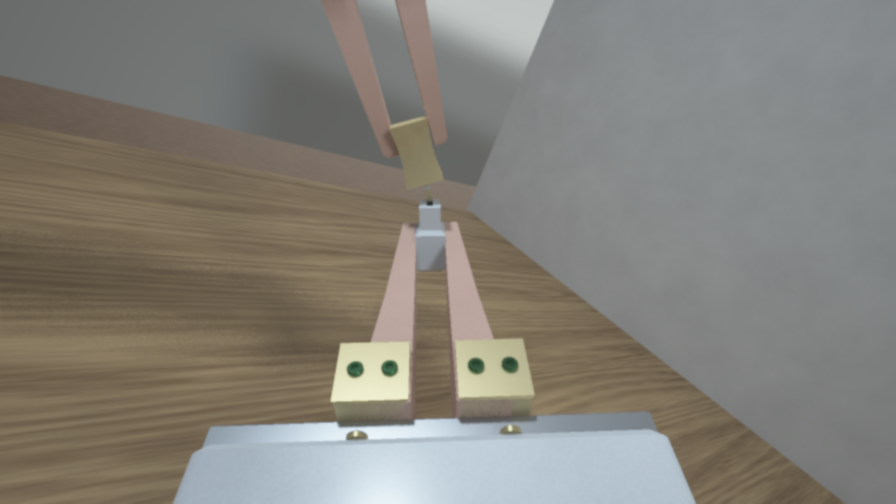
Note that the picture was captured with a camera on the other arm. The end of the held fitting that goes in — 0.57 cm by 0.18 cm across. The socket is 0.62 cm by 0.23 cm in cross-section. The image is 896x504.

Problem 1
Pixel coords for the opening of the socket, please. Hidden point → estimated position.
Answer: [429, 203]

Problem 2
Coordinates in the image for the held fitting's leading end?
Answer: [430, 199]

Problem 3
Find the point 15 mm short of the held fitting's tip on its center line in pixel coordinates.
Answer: [418, 159]

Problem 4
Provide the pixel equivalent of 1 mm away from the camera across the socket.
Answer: 0.8

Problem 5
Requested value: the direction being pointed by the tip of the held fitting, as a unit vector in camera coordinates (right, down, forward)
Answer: [0.25, 0.90, 0.35]

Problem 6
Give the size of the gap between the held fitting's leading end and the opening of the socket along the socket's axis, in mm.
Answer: 0.4

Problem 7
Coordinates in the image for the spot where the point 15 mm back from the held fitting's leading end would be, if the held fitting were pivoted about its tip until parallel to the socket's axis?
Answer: [429, 157]

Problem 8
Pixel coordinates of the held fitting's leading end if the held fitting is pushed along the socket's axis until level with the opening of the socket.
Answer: [430, 200]

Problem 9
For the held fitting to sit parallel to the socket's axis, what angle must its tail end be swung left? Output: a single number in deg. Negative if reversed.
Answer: -14.1

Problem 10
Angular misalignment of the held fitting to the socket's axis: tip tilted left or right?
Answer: Right

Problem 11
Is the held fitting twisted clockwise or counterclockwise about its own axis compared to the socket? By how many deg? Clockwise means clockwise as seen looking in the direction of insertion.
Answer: Hard to tell from this view: probably between 2.0° clockwise and 28.0° counterclockwise. I'd look again from closer, or from another side.

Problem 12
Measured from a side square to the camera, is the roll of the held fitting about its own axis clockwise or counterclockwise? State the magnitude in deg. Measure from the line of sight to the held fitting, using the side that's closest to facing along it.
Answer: Can't tell exactly from this view: somewhere between 22.0° clockwise and 8.0° counterclockwise. A closer look or another angle would help.

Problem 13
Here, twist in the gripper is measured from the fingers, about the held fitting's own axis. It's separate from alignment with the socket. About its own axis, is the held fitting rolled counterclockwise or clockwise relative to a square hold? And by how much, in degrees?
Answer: Unclear from this view: somewhere between 13.0° clockwise and 17.0° counterclockwise. A closer look or another angle would help.

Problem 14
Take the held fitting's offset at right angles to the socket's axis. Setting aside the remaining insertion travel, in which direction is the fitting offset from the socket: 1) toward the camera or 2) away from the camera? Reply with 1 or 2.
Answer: 2
